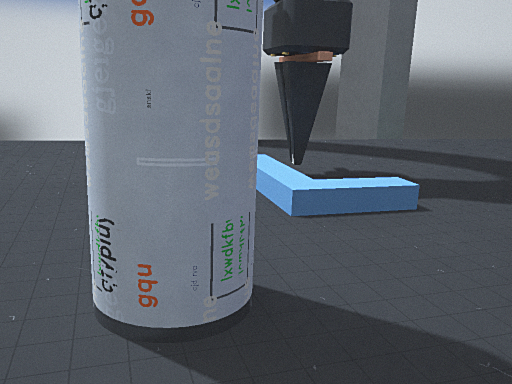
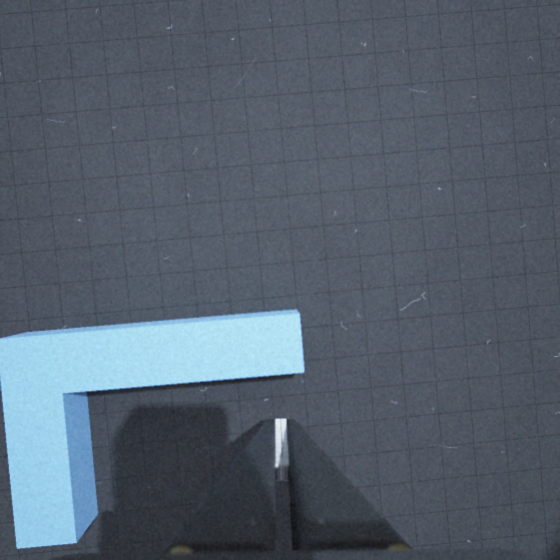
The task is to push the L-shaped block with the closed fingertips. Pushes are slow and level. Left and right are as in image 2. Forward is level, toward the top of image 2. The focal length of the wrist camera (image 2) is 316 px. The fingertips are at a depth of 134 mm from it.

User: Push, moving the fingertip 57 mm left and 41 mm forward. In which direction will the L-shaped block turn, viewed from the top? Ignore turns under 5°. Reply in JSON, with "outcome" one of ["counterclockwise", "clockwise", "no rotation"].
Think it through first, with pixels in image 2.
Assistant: The push goes from (280, 424) to (145, 328).
In image 2, it goes mostly left.
The center of mass is at (123, 387).
The push's line passes above the center of mass.
Pushing left, above the center of mass, turns it counterclockwise.
Answer: {"outcome": "counterclockwise"}

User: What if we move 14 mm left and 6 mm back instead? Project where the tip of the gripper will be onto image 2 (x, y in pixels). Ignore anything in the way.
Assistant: (247, 439)

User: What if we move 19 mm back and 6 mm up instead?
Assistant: (280, 477)

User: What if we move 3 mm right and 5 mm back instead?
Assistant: (287, 436)
